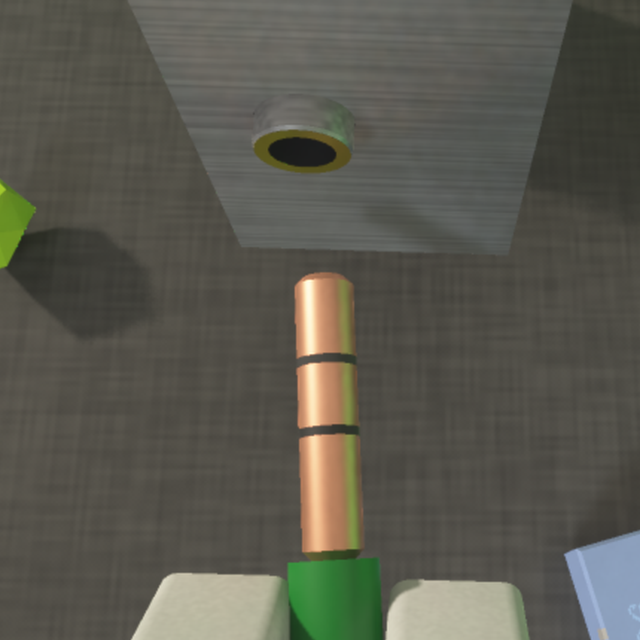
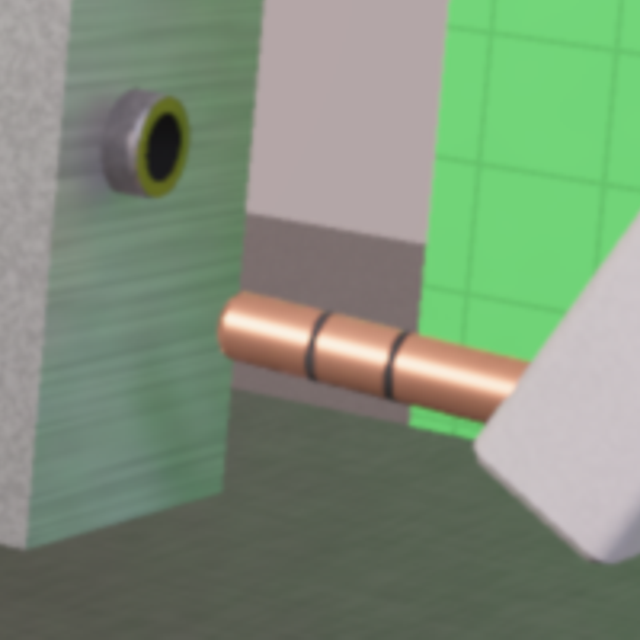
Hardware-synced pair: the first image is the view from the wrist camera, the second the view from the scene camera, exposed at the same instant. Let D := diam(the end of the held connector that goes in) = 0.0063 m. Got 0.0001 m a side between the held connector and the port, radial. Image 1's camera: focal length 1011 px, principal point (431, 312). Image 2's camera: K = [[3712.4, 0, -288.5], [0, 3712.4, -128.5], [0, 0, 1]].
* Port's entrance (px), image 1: (302, 152)
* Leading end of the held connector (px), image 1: (323, 278)
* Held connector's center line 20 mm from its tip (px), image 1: (330, 462)
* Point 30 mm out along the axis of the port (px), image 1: (280, 460)
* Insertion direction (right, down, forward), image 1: [0.03, -0.96, 0.29]
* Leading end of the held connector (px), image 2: (228, 323)
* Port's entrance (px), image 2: (163, 147)
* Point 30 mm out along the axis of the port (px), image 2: (461, 199)
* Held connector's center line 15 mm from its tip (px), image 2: (381, 361)
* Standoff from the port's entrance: 7.7 mm
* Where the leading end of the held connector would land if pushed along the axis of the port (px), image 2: (156, 308)
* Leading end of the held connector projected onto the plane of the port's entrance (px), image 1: (327, 213)

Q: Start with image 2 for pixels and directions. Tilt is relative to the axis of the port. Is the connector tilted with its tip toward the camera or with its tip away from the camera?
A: It's tilted 6° with its tip toward the camera.

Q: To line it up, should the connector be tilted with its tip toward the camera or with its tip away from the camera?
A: Tilt it 6° with its tip away from the camera.

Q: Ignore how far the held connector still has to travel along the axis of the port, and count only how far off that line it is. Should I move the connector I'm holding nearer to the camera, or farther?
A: I should move it nearer.

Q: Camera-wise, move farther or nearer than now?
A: Nearer

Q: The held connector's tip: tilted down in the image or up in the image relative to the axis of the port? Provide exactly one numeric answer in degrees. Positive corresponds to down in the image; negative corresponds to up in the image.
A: -2

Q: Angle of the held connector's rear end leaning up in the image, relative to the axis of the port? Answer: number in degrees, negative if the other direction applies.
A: -2
